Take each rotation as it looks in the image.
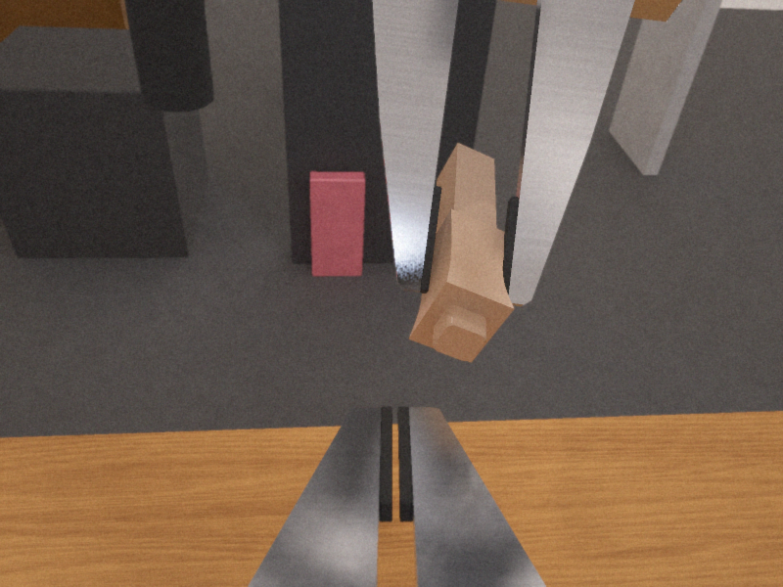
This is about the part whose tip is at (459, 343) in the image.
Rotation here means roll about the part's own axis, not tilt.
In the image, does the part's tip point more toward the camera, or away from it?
toward
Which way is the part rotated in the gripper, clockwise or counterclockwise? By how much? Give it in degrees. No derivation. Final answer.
clockwise, 18 deg
